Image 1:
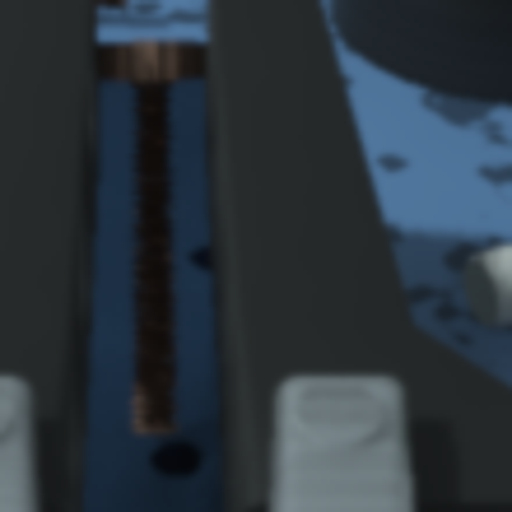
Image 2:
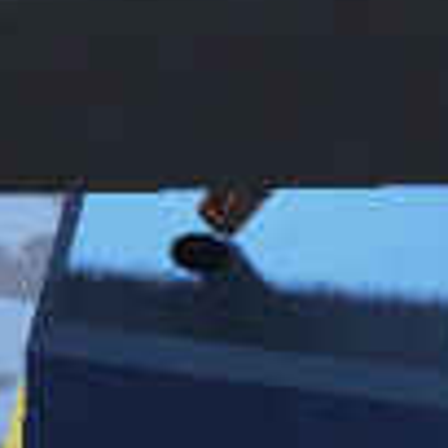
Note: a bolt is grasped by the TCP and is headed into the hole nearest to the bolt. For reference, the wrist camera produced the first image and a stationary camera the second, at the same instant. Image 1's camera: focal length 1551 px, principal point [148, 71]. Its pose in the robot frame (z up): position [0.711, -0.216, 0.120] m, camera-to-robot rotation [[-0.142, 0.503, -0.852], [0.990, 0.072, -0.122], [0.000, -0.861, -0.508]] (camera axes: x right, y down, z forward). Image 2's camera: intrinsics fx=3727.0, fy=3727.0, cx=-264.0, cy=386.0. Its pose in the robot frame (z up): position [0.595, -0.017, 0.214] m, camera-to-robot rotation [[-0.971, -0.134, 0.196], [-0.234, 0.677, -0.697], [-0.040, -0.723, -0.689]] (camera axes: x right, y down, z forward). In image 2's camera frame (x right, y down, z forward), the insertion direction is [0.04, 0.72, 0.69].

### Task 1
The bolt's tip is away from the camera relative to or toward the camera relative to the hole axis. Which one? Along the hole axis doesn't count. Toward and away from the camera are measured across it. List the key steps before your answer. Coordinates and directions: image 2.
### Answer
Image 2: lower end at [216, 218], hole at [200, 252]
Image 1: lower end at [156, 430], hole at [177, 457]
Let g be the gap along the axis, d the offset away from image 2's camera, and s the offset to the right in image 2
s ≈ 1.0 mm
In image 2 it looks 2.6 mm out along the axis: 0.75 g + 0.66 d = 2.6
In image 1 it looks -1.8 mm across the axis (right is positive): -1.0 d + 0.01 s = -1.8
Solving: g = 1.9 mm, d = 1.8 mm
Final answer: away

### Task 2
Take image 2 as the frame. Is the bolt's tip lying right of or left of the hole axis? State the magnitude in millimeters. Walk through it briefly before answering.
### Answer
Lower end at [216, 218], hole at [200, 252]
Gap along the axis ≈ 1.9 mm
Pushed straight in, it lands at [215, 237]
Its miss has a component of 13.8 px right
Scale that way ≈ 13.43 px/mm
Offset = 13.8 / 13.43 = 1.0 mm
Final answer: 1.0 mm right

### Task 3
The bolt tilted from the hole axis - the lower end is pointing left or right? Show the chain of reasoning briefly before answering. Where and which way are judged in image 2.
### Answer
Lower end at [216, 218]
10 mm back along its center line: [293, 131]
If it were straight, that would be at [223, 114]
The difference has a component of 71.5 px right
At about 13.81 px/mm, that's 71.5 / 13.81 = 5.2 mm
Its tail end leans asin(5.2 / 10) = 31° that way, so its lower end points left
Final answer: left
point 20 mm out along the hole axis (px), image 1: [179, 263]
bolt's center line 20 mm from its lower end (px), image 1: [153, 187]
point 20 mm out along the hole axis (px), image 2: [213, 42]
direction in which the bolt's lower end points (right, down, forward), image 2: [-0.48, 0.61, 0.63]
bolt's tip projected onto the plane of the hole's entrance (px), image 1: [156, 447]
